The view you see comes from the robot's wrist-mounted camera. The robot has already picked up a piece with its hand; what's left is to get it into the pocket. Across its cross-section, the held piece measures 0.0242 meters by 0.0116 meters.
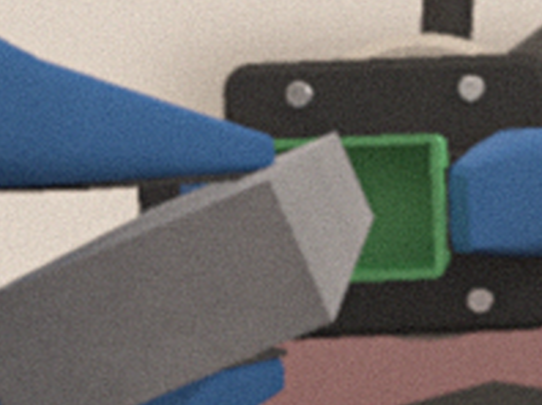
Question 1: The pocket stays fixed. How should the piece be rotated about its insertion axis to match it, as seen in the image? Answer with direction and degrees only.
clockwise 21 degrees
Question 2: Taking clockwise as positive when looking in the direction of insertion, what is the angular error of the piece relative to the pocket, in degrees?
-21°
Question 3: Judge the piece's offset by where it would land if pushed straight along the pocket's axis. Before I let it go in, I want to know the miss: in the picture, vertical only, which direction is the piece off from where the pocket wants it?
Up
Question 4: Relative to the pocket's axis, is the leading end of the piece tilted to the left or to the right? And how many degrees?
3° left
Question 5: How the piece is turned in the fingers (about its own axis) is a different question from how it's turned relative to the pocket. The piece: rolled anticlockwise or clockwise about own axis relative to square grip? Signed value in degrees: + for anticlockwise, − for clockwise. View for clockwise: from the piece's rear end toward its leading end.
21
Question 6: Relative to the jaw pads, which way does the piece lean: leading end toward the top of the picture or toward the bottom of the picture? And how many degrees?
3° up
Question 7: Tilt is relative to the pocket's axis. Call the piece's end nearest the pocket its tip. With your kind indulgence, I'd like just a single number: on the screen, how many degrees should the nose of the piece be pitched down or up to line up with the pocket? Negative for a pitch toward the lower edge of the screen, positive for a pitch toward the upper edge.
-3°
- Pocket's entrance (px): (325, 210)
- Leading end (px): (263, 212)
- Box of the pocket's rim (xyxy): [214, 142, 435, 278]
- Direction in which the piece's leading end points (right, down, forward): [-0.12, -0.08, 0.99]
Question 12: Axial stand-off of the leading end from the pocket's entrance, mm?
Can't tell exactly from nearly end-on: roughly 24 to 45 mm. A side view would settle it.
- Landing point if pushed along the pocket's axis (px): (299, 203)
